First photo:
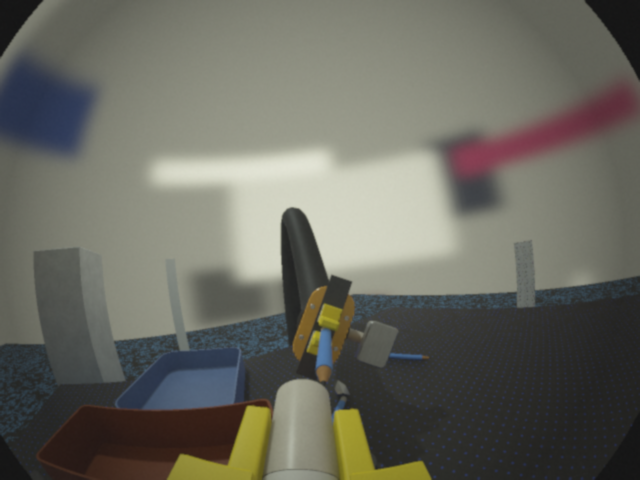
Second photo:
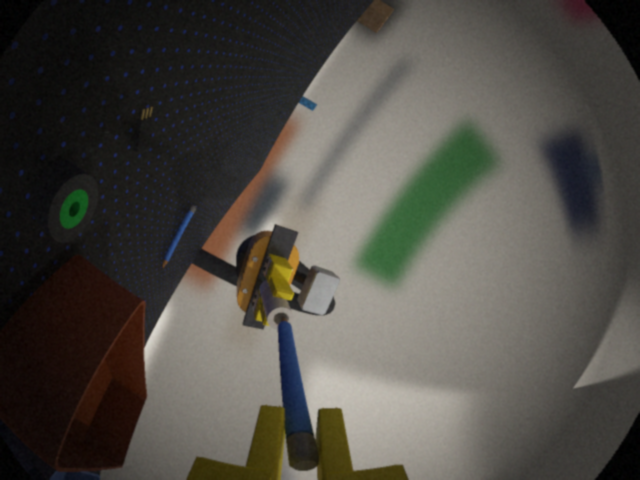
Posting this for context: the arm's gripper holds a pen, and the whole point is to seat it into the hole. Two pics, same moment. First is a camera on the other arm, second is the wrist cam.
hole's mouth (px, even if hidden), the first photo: (302, 398)
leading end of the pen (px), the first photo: (323, 386)
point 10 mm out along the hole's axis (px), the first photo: (303, 382)
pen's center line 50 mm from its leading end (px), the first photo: (325, 350)
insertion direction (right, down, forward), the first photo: [0.02, 0.07, -1.00]
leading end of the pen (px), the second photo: (283, 316)
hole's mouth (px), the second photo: (280, 319)
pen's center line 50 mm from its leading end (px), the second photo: (288, 360)
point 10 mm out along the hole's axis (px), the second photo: (283, 327)
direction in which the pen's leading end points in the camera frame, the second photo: [-0.17, -0.10, 0.98]
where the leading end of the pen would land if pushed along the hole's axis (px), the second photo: (280, 308)
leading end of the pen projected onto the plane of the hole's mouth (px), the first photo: (325, 404)
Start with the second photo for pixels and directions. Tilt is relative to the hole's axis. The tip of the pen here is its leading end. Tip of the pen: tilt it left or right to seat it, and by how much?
Left by 6.2°
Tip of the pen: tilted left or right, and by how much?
Right by 6.2°
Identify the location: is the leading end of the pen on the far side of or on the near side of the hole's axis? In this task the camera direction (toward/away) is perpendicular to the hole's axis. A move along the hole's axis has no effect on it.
near side
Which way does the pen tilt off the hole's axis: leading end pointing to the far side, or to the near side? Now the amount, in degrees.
far side, 11.1 deg
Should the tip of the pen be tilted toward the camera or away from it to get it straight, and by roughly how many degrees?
Toward the camera, 11.1°
